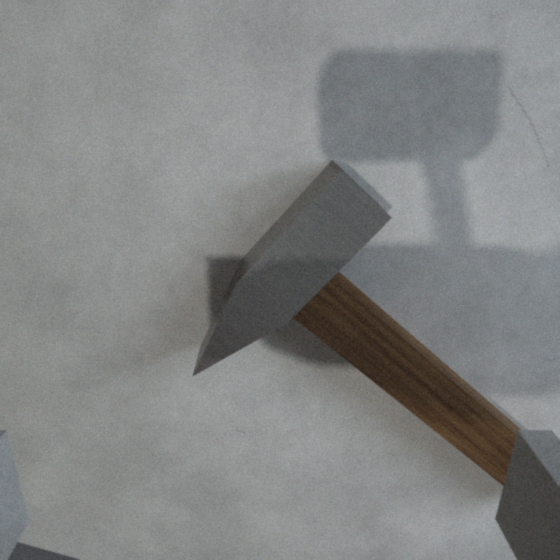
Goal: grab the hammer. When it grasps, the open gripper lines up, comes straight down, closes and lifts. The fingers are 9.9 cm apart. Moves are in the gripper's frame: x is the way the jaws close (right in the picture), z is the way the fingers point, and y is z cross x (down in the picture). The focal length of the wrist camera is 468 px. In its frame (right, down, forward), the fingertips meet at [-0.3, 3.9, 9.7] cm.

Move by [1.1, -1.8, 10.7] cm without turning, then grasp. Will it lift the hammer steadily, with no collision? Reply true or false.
true

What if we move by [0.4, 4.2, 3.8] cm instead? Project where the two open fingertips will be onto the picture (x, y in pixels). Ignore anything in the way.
[119, 484] and [432, 483]

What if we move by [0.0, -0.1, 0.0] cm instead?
[21, 469] and [503, 468]

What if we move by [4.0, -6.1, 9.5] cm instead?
[240, 128] and [523, 133]

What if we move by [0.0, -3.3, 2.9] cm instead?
[56, 267] and [473, 271]
